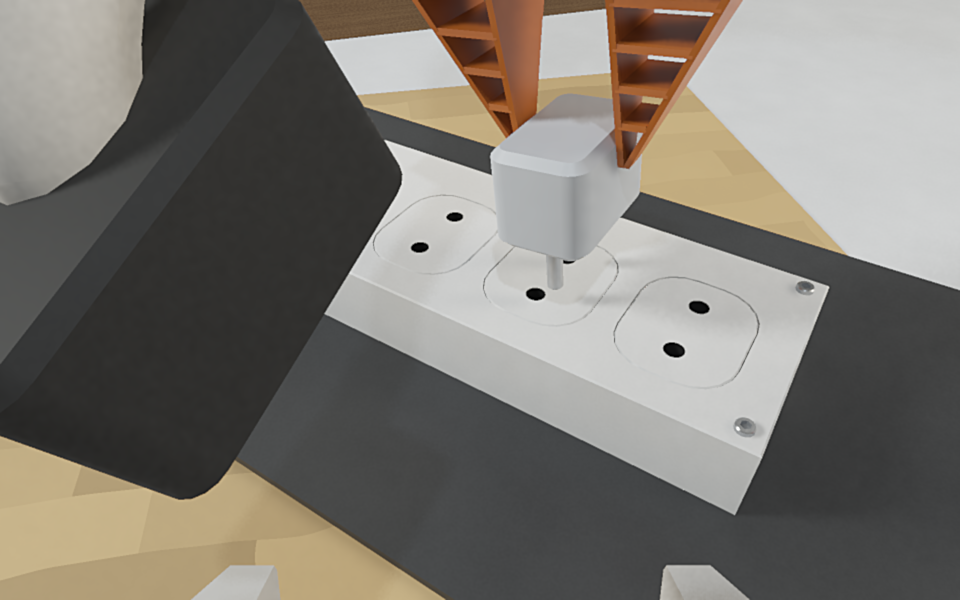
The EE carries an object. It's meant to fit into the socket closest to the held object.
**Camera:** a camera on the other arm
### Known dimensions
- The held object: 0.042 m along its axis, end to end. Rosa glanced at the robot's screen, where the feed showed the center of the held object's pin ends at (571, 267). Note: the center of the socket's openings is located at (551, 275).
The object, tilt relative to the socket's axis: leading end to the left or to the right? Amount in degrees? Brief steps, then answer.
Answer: Leading end at (571, 267)
30 mm back along its center line: (569, 171)
If it were straight, that would be at (581, 174)
The difference has a component of 11.6 px to the left
At about 4.02 px/mm, that's 11.6 / 4.02 = 2.9 mm
Its back end leans asin(2.9 / 30) = 6° that way, so its leading end points to the right
=> Right, 6°

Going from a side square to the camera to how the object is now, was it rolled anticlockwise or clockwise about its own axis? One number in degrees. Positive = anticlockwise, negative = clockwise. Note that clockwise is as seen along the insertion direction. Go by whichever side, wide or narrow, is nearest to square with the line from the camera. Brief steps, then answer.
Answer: Across its leading end, its midline runs from (564, 265) to (577, 269)
Square to the camera, that would run from (563, 267) to (578, 267)
So it's rolled about 27° clockwise
=> -27

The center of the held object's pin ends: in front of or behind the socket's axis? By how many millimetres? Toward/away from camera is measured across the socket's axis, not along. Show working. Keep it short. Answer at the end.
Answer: Leading end at (571, 267), socket at (551, 275)
Gap along the axis ≈ 5.5 mm
Pushed straight in, it lands at (569, 282)
Its miss has a component of 5.0 px toward the viewer
Scale that way ≈ 2.24 px/mm
Offset = 5.0 / 2.24 = 2.2 mm
=> In front, 2.2 mm

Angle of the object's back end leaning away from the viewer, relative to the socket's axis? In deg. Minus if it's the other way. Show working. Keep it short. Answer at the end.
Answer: Leading end at (571, 267)
30 mm back along its center line: (569, 171)
If it were straight, that would be at (581, 174)
The difference has a component of 2.7 px away from the viewer
At about 2.09 px/mm, that's 2.7 / 2.09 = 1.3 mm
Its back end leans asin(1.3 / 30) = 2° that way, so its leading end points toward the viewer
=> 2

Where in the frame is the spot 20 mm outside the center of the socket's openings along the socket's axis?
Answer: (556, 218)

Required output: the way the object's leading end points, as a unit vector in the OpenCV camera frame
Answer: [0.10, 0.77, 0.62]
